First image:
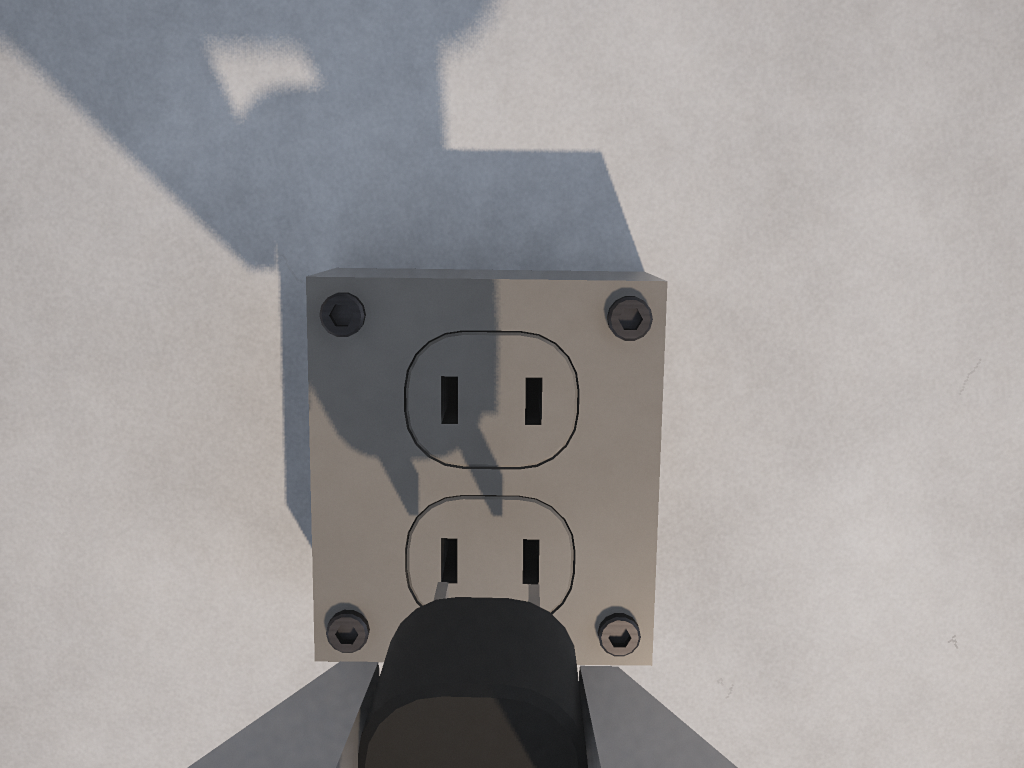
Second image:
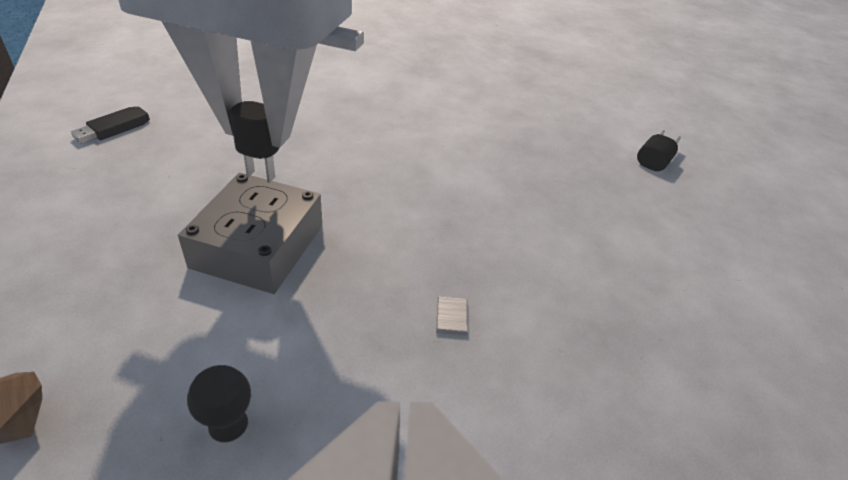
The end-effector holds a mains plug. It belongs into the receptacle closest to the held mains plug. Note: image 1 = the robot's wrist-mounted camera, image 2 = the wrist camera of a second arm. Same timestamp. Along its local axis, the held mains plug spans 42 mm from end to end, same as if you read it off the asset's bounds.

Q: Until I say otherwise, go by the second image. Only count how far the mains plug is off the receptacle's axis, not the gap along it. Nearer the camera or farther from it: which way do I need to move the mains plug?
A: Nearer the camera.
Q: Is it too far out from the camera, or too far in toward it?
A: Too far out from the camera, 0.8 mm.
